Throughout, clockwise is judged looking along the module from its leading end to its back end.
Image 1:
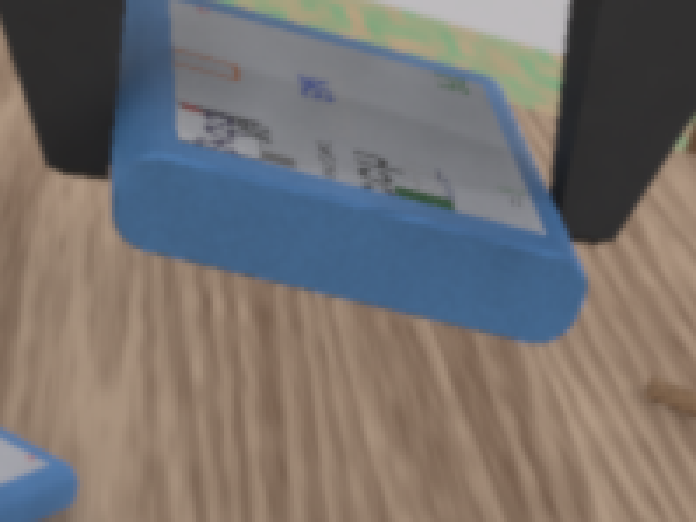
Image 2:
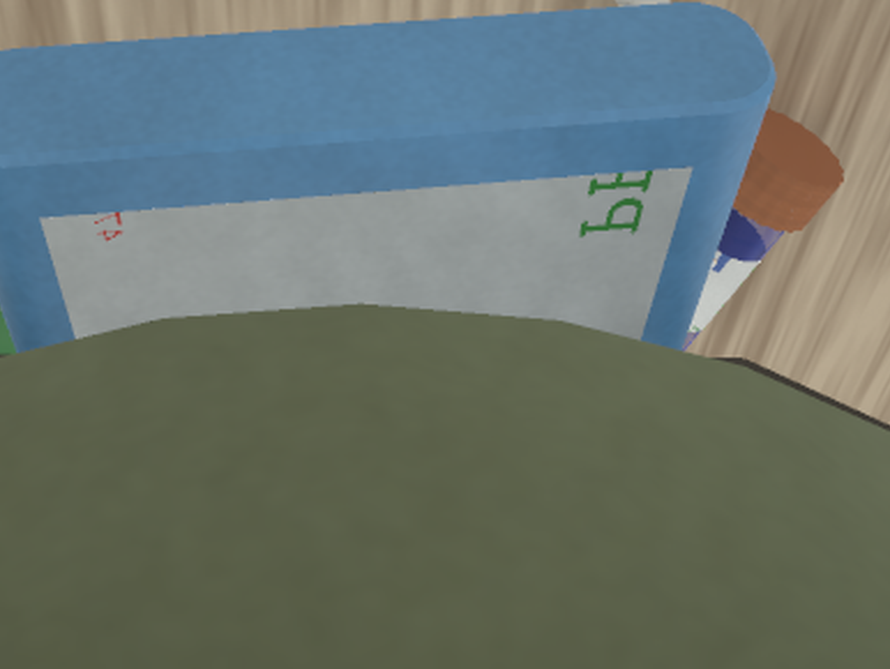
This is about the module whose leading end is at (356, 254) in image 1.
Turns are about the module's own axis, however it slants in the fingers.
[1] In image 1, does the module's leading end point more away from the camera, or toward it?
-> Toward
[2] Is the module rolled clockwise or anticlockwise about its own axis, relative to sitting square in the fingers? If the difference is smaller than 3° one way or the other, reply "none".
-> Clockwise
